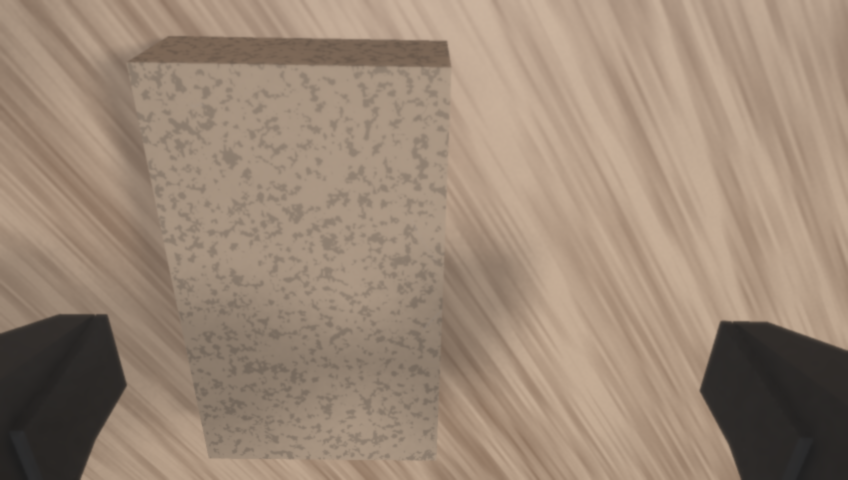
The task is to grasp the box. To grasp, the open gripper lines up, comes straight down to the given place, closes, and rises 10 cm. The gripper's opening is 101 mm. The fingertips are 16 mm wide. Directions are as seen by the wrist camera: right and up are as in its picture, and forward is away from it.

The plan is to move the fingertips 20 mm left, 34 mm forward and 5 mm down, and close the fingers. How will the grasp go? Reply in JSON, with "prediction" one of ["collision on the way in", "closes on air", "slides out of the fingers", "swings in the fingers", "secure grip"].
{"prediction": "secure grip"}

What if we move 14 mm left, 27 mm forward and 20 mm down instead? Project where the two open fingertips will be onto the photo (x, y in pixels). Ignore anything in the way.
(114, 422) and (589, 426)

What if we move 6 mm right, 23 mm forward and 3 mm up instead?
(203, 318) and (689, 323)

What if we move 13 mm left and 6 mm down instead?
(42, 384) and (632, 390)
